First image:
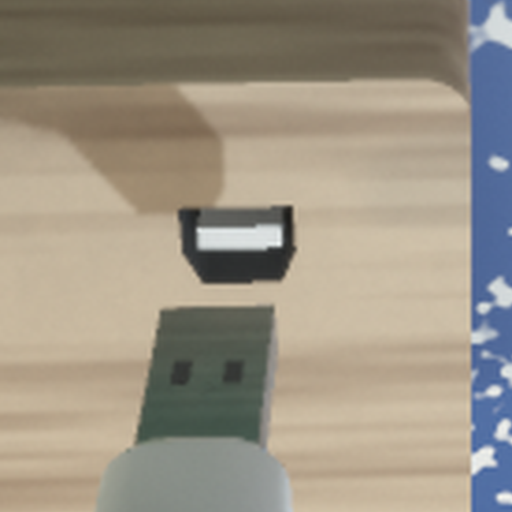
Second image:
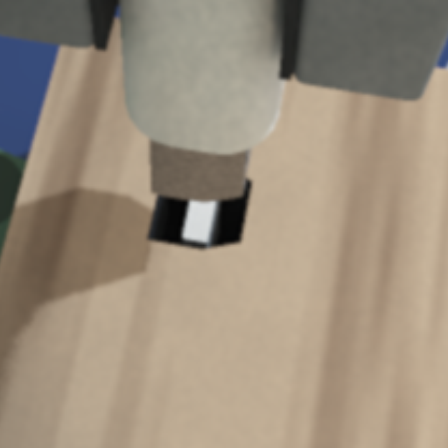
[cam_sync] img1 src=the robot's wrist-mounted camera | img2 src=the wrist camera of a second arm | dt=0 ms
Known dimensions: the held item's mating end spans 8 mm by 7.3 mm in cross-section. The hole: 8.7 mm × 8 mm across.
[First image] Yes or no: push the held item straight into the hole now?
Yes. It's lined up and straight, so guide it straight in.
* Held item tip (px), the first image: [222, 339]
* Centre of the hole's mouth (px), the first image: [238, 245]
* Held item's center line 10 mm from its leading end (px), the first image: [203, 465]
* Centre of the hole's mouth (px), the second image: [201, 203]
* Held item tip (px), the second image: [204, 160]
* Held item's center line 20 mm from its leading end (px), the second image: [207, 27]
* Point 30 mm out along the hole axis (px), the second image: [204, 12]
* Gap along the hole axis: 9 mm
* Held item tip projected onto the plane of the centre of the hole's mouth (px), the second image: [203, 206]
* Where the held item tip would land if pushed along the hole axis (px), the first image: [236, 248]
